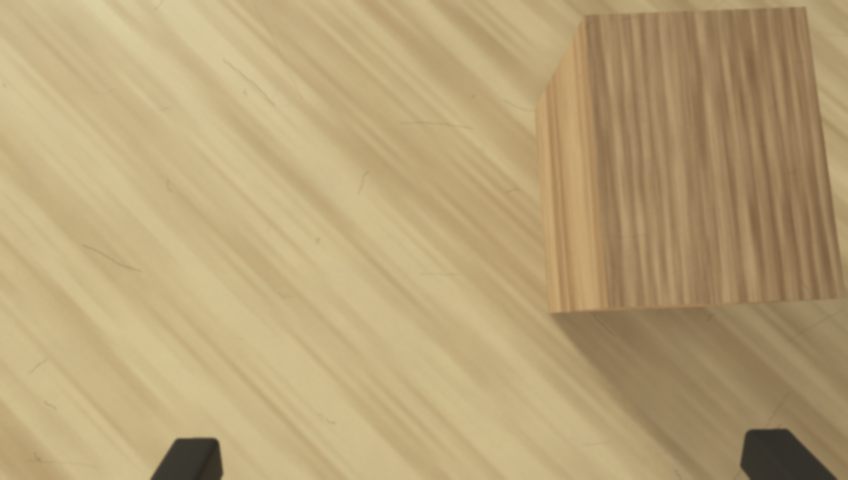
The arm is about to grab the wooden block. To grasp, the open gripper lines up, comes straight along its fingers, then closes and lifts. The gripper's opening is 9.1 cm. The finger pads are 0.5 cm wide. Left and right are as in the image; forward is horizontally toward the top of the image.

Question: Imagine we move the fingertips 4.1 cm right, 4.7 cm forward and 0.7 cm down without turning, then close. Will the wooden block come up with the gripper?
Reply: Yes.

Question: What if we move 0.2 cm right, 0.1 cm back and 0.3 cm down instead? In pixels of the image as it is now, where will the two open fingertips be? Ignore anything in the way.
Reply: (236, 459) and (743, 451)

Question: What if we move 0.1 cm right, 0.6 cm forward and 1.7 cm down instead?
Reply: (257, 409) and (702, 402)
